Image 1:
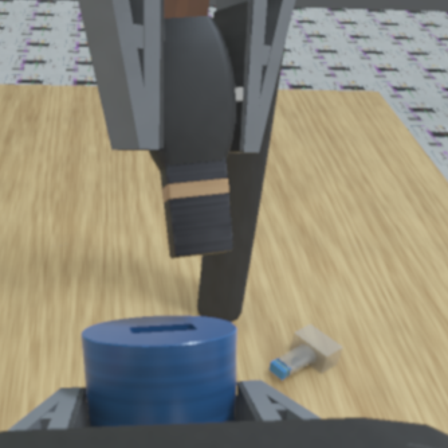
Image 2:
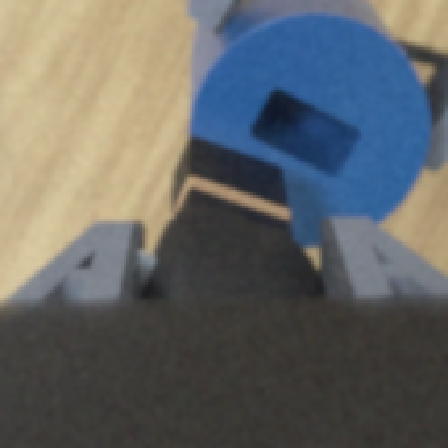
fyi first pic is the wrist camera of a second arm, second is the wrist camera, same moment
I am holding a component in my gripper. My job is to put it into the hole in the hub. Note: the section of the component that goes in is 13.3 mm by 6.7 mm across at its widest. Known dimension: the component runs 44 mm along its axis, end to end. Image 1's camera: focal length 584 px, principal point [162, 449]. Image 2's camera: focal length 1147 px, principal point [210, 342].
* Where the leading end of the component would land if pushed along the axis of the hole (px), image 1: [201, 321]
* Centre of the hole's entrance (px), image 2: [305, 133]
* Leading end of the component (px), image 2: [227, 171]
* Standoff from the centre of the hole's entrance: 14.8 mm
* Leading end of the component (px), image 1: [201, 254]
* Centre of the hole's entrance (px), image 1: [162, 328]
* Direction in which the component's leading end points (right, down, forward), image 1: [0.12, 0.96, 0.26]
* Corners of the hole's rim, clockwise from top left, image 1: [128, 327], [192, 323], [198, 329], [131, 333]
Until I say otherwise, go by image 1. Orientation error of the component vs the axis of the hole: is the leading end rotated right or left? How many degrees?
Right, 5.3°
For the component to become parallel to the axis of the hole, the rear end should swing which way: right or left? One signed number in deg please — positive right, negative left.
5.3
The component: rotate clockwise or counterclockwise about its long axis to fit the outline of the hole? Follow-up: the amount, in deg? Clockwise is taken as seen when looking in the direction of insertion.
Clockwise, 5.1°
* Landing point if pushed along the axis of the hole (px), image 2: [225, 137]
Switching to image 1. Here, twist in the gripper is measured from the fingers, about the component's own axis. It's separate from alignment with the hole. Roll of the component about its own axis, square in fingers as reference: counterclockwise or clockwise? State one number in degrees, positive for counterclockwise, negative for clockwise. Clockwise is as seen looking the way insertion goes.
-22.6
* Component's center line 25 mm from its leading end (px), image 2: [233, 273]
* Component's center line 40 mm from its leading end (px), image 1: [180, 50]
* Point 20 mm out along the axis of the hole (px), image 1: [159, 232]
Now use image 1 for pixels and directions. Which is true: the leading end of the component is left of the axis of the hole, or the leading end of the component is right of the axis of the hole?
Right
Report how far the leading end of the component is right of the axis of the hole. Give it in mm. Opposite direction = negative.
8.9
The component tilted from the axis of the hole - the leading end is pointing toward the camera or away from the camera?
Toward
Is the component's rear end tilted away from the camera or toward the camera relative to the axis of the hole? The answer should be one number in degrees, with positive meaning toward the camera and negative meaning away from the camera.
-6.7
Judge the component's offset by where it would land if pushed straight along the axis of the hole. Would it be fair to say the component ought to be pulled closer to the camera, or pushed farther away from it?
pulled
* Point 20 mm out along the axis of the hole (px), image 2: [317, 179]
